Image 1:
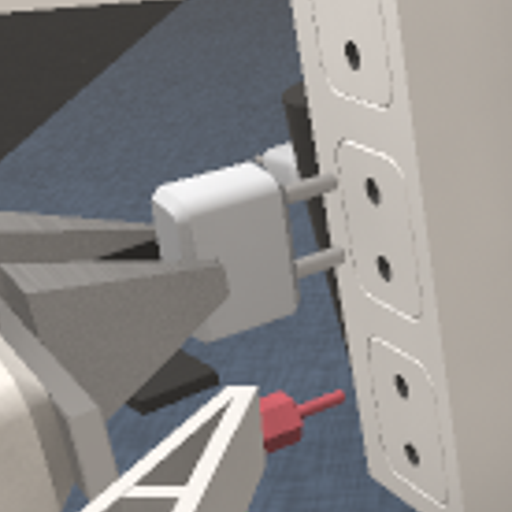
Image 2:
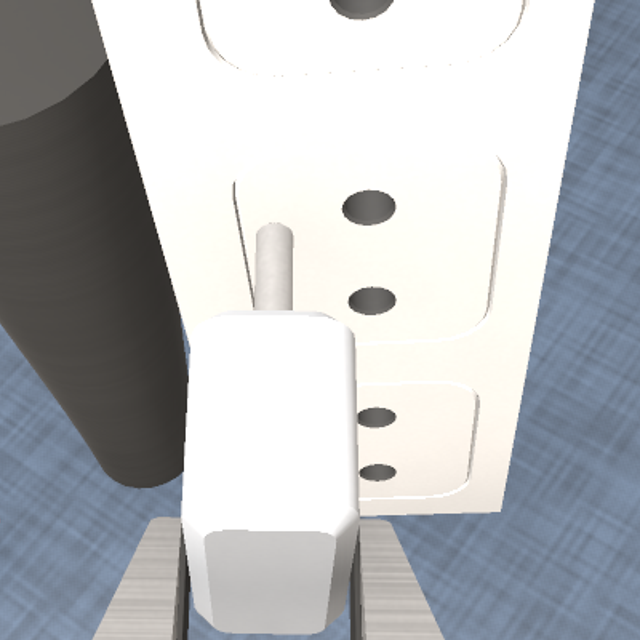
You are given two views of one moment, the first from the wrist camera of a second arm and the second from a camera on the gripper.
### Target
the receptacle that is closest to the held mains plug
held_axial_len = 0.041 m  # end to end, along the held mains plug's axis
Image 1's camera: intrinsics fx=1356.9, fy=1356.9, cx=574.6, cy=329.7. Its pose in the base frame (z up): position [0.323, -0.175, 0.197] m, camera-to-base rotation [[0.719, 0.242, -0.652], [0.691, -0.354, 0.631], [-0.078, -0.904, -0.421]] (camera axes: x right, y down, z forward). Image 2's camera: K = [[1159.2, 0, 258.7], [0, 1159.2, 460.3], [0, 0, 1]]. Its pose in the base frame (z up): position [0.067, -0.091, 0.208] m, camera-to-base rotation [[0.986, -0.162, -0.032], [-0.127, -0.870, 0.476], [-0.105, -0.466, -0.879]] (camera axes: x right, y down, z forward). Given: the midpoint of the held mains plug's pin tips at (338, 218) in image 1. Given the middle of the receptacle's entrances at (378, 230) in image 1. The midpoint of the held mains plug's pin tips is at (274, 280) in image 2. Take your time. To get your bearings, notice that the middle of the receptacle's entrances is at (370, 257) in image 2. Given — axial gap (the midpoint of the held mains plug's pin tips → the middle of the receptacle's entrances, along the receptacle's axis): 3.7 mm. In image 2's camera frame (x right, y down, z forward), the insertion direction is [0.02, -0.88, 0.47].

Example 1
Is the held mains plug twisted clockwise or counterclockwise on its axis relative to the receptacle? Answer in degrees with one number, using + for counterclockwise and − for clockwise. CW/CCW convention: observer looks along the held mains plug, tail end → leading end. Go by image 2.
-6

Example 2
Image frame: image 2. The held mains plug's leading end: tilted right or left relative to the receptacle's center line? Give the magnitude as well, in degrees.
0°

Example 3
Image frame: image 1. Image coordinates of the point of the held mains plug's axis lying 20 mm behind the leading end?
(261, 241)

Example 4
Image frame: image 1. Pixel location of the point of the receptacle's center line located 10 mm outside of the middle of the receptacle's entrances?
(340, 242)

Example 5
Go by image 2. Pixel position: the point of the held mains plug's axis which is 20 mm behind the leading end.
(272, 418)

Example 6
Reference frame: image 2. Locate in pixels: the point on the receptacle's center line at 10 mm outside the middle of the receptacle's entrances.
(372, 322)

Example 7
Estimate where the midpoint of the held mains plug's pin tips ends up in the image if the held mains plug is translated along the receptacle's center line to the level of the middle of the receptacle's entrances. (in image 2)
(274, 256)

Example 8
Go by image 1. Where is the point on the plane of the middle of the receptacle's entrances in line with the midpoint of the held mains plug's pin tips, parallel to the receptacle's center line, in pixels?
(352, 213)
